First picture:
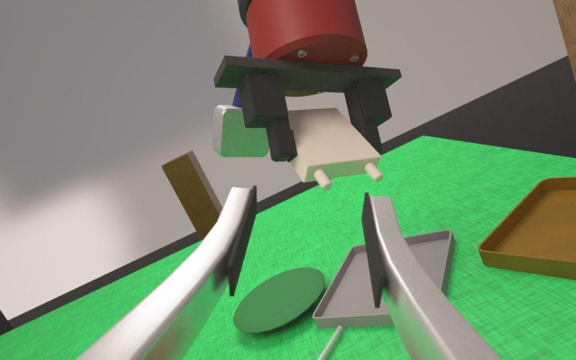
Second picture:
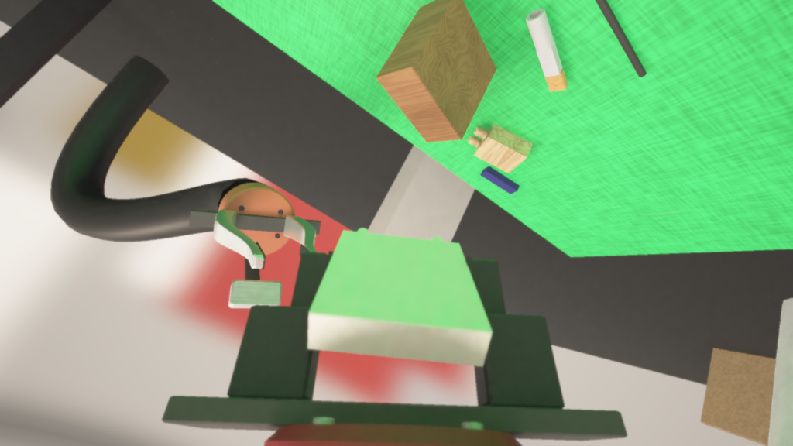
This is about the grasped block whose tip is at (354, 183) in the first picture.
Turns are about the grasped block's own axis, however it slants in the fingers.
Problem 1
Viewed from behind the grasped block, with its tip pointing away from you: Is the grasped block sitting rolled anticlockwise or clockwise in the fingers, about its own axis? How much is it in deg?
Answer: 4 deg clockwise
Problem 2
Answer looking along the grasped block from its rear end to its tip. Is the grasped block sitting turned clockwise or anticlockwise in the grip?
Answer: clockwise
